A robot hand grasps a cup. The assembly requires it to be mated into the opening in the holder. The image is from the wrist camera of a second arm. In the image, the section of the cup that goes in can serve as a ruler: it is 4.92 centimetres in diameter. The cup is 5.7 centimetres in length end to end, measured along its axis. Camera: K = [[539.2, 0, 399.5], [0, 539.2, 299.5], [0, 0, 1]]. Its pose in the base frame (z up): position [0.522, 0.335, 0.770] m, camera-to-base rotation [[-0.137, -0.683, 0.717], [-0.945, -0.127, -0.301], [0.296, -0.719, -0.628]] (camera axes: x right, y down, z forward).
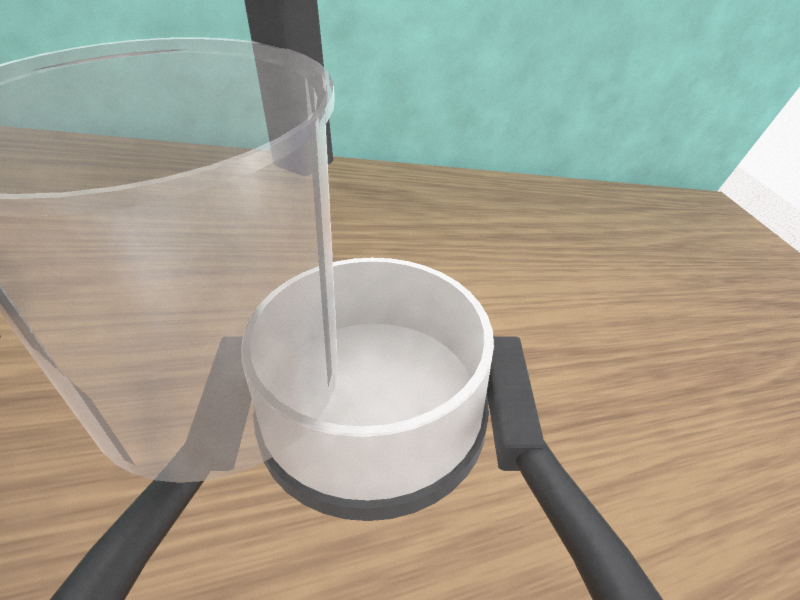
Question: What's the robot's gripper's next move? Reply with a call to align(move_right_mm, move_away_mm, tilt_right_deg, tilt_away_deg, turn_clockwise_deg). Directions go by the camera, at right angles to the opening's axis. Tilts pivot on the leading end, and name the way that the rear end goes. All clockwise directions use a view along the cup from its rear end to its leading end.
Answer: align(33.2, 7.1, 0, 0, 0)
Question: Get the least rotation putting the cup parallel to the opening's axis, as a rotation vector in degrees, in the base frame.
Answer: [0, 0, 0]
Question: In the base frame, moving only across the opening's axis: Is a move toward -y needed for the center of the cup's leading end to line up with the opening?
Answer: Yes
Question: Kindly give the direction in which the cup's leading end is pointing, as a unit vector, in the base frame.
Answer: [-0.06, -0.30, -0.95]
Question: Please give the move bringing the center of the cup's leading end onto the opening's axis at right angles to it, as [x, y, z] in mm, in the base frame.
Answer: [11.3, -30.8, 8.8]
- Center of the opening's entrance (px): [368, 330]
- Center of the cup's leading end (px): [218, 374]
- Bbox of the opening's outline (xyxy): [250, 262, 484, 425]
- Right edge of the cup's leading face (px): [335, 351]
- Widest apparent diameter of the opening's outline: 234 px
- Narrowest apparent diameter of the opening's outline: 163 px
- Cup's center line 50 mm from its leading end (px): [142, 144]
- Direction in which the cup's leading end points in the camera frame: [0.00, 0.76, 0.65]
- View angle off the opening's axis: 46 deg
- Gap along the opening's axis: 2.4 mm
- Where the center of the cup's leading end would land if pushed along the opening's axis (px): [220, 382]
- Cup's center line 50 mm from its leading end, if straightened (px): [143, 145]
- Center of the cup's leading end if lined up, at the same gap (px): [367, 322]
